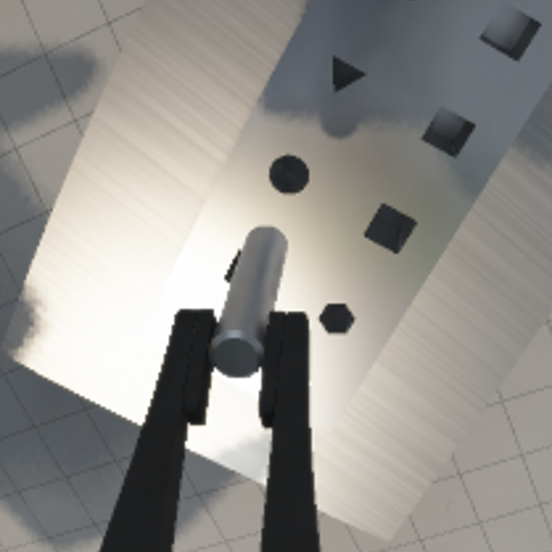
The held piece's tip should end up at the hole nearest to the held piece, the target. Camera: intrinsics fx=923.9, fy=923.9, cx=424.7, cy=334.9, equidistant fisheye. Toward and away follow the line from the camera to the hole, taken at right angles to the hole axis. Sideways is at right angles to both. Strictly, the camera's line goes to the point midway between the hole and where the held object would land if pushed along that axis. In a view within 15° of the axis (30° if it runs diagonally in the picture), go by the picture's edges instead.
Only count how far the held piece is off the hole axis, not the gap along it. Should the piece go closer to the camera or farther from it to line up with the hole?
Closer

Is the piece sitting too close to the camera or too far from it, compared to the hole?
Too far

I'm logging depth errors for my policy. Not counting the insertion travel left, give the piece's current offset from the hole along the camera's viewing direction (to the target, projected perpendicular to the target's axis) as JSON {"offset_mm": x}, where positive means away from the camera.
{"offset_mm": 4.6}

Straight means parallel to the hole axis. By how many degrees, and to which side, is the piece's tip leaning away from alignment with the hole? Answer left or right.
3 degrees, left

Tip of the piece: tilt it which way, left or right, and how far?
3° to the right

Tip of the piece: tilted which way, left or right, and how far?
3° to the left
